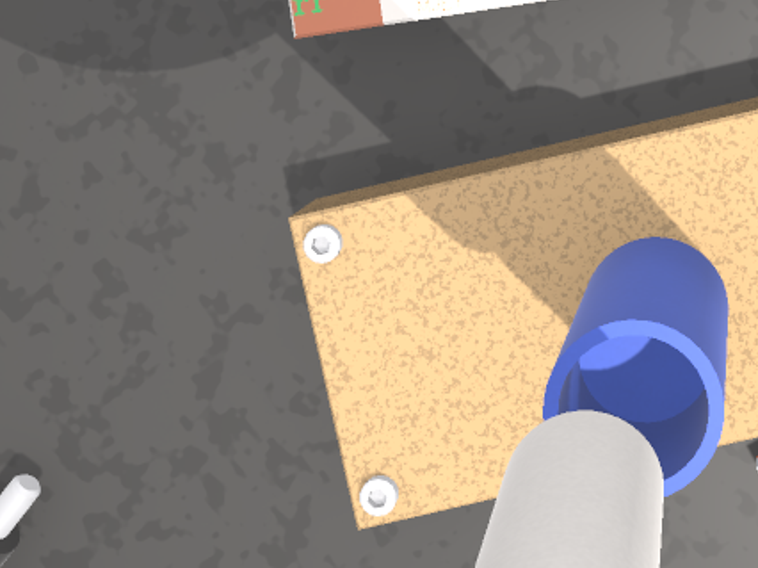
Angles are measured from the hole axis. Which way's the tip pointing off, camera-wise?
Toward the camera.

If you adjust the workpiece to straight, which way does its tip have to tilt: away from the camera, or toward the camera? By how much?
Away from the camera, 1.7 degrees

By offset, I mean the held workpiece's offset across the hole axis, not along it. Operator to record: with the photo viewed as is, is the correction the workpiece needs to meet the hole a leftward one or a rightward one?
Rightward

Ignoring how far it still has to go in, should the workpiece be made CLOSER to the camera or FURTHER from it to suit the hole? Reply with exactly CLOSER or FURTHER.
CLOSER

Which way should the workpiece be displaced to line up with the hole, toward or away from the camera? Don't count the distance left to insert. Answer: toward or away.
toward

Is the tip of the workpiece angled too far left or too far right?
Too far left

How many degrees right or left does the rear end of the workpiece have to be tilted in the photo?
2.5° left.
